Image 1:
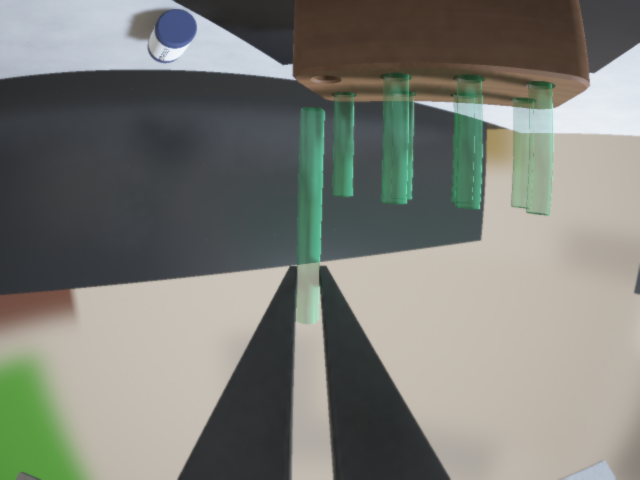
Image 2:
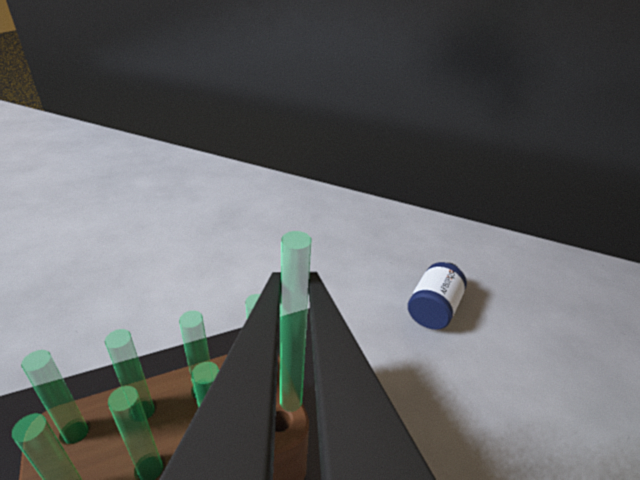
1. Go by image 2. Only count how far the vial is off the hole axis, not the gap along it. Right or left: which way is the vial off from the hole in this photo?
It's off to the right.
